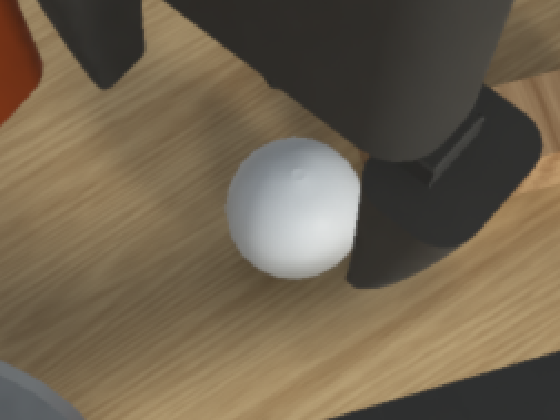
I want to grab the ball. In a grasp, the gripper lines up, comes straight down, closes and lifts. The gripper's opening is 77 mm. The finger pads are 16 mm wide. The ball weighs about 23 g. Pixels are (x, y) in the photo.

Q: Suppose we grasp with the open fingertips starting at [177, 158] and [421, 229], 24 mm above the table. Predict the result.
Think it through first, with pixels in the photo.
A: Way in: clear.
The fingers overlap it by 18 mm from their tips.
Width at the pads: 41 mm
Once gripped, the pads press on it about 10° from head-on.
Weight: about 23 g
Center of mass: [294, 209], 4 mm horizontally from the middle of where it's gripped
The pads can hold that.
Answer: It's held firmly, and lifts cleanly.
